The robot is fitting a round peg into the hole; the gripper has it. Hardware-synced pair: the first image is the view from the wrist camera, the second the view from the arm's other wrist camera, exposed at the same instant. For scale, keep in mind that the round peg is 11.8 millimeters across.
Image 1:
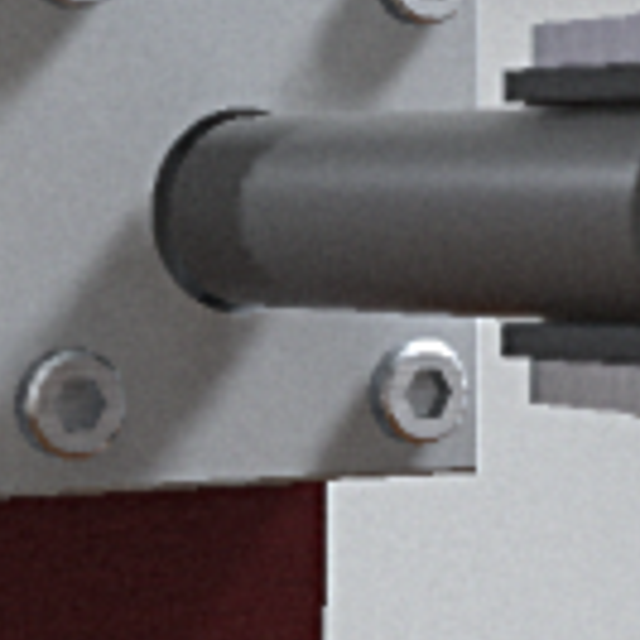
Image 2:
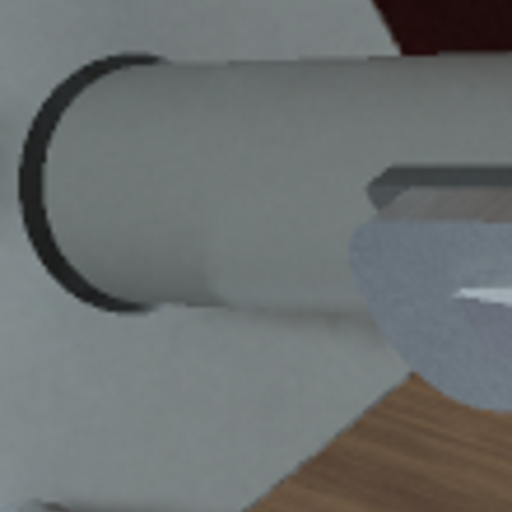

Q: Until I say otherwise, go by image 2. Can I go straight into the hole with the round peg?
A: Yes. It's lined up and straight, so push it straight in.
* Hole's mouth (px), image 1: [243, 211]
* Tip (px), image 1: [254, 211]
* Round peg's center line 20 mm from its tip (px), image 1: [430, 212]
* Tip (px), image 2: [149, 184]
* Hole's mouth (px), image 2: [135, 183]
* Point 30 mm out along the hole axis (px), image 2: [480, 187]
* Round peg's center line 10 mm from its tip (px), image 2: [256, 185]
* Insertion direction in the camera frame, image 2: [-0.63, 0.00, 0.78]
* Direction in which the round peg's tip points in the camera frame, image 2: [-0.63, 0.00, 0.78]
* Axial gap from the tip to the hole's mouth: 1 mm
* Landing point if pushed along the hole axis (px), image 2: [135, 183]
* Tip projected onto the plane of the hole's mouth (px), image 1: [243, 211]
